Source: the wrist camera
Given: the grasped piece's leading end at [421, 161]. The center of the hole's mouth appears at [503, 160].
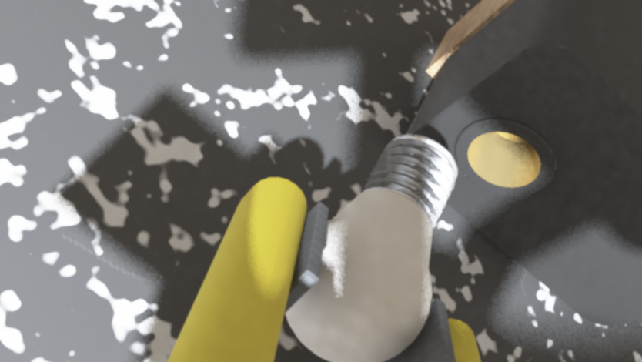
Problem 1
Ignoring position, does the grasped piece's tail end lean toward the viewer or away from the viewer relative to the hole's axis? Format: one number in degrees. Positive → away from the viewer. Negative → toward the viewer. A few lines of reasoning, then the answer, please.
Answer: Leading end at [421, 161]
30 mm back along its center line: [367, 269]
If it were straight, that would be at [370, 267]
The difference has a component of 3.6 px away from the viewer
At about 2.93 px/mm, that's 3.6 / 2.93 = 1.2 mm
Its tail end leans asin(1.2 / 30) = 2° that way, so its leading end points toward the viewer
Answer: 2
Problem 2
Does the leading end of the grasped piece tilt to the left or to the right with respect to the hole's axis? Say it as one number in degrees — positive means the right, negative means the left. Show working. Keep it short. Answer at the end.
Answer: Leading end at [421, 161]
30 mm back along its center line: [367, 269]
If it were straight, that would be at [370, 267]
The difference has a component of 3.1 px to the left
At about 5.29 px/mm, that's 3.1 / 5.29 = 0.6 mm
Its tail end leans asin(0.6 / 30) = 1° that way, so its leading end points to the right
Answer: 1
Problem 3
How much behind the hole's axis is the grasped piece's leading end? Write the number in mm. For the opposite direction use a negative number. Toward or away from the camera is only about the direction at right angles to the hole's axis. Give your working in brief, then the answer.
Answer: Leading end at [421, 161], hole at [503, 160]
Gap along the axis ≈ 19.5 mm
Pushed straight in, it lands at [448, 106]
Its miss has a component of 29.9 px toward the viewer
Scale that way ≈ 3.14 px/mm
Offset = 29.9 / 3.14 = 9.5 mm
Answer: -9.5
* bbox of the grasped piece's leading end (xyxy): [388, 134, 456, 187]
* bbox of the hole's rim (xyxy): [467, 132, 540, 187]
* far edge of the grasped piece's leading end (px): [414, 183]
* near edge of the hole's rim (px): [515, 135]
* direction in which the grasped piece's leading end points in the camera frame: [0.41, -0.71, 0.57]
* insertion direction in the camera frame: [0.39, -0.70, 0.61]
